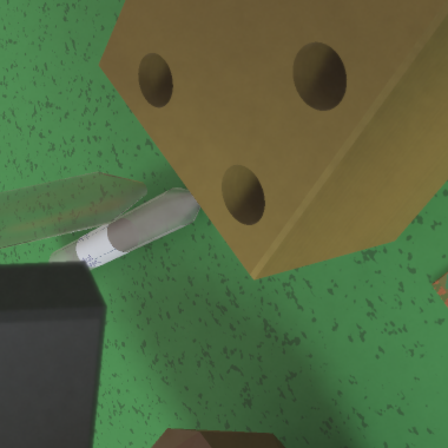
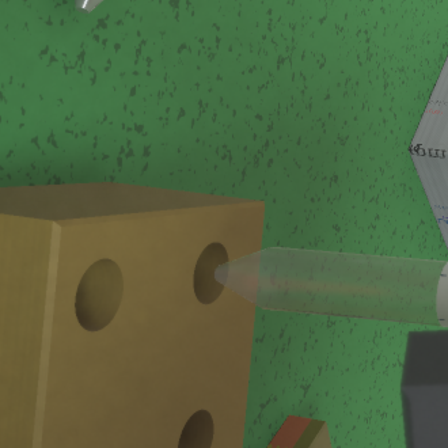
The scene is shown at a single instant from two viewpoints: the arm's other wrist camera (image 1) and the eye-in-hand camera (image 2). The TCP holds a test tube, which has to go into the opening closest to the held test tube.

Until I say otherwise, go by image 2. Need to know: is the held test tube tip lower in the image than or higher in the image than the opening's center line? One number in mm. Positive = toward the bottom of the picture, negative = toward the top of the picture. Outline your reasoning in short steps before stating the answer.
Tip at (218, 273), opening at (99, 295)
Gap along the axis ≈ 15.0 mm
Pushed straight in, it lands at (138, 261)
Its miss has a component of 38.5 px toward the top of the picture
Scale that way ≈ 6.32 px/mm
Offset = 38.5 / 6.32 = 6.1 mm
Answer: -6.1
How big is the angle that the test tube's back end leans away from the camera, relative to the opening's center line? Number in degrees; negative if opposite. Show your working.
Tip at (218, 273)
30 mm back along its center line: (392, 288)
If it were straight, that would be at (389, 297)
The difference has a component of 1.6 px further from the camera
At about 2.51 px/mm, that's 1.6 / 2.51 = 0.6 mm
Its back end leans asin(0.6 / 30) = 1° that way, so its tip points nearer to the camera
Answer: 1
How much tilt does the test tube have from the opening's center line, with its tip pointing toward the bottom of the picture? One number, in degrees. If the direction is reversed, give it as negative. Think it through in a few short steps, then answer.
Tip at (218, 273)
30 mm back along its center line: (392, 288)
If it were straight, that would be at (389, 297)
The difference has a component of 9.2 px toward the top of the picture
At about 6.5 px/mm, that's 9.2 / 6.5 = 1.4 mm
Its back end leans asin(1.4 / 30) = 3° that way, so its tip points toward the bottom of the picture
Answer: 3
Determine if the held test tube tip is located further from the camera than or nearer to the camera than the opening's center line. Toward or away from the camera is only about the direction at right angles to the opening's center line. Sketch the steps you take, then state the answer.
Image 2: tip at (218, 273), opening at (99, 295)
Image 1: tip at (143, 188), opening at (242, 194)
Let g be the gap along the axis, d the offset away from image 2's camera, and s the offset downward in image 2
s ≈ -6.1 mm
In image 2 it looks 16.7 mm out along the axis: 0.81 g + 0.59 d + 0.01 s = 16.7
In image 1 it looks -5.5 mm across the axis (down is positive): -0.95 d - 0.32 s = -5.5
Solving: g = 15.0 mm, d = 7.8 mm
Answer: further
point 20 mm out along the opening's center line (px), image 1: (154, 216)
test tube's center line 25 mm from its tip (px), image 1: (26, 214)
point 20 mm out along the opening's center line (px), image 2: (211, 312)
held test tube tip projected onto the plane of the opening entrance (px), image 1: (207, 174)
